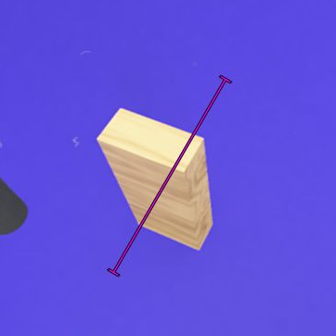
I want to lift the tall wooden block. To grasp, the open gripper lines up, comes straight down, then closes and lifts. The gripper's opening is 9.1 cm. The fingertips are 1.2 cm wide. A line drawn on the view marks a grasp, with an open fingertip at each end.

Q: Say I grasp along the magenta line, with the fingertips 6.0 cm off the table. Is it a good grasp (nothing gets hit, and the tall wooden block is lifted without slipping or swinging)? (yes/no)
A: yes
